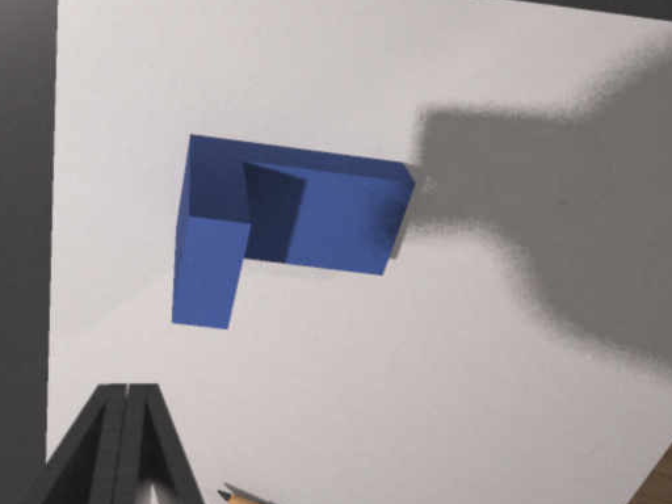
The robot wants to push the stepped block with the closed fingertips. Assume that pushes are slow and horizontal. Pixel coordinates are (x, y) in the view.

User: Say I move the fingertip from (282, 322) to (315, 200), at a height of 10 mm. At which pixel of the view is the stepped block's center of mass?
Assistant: (261, 217)

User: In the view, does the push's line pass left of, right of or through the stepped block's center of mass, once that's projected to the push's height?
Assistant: Right of it

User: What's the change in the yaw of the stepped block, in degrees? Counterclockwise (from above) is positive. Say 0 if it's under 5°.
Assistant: 42
